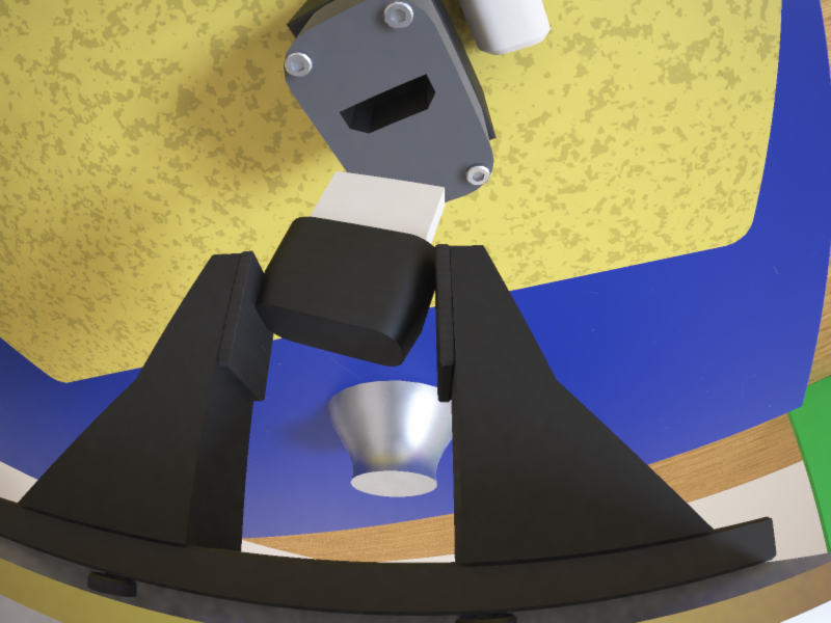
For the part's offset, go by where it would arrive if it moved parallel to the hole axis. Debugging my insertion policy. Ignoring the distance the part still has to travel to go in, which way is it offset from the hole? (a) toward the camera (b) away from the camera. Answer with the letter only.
b

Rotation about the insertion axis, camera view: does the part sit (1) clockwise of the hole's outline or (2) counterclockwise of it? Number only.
1

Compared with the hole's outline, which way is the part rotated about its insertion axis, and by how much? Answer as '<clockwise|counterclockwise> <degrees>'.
clockwise 23.1

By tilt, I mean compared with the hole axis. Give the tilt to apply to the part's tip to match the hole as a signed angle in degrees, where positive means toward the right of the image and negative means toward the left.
-15.2°

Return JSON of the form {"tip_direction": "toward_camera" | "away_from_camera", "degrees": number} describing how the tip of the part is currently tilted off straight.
{"tip_direction": "toward_camera", "degrees": 10.0}

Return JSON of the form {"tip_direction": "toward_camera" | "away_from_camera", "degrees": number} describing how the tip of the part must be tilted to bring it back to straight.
{"tip_direction": "away_from_camera", "degrees": 10.0}

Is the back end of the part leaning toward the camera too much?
No

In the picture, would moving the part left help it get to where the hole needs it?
Yes

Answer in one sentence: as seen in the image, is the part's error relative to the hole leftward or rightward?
Its error is rightward.

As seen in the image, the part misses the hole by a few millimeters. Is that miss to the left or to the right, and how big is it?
To the right, 1.7 mm
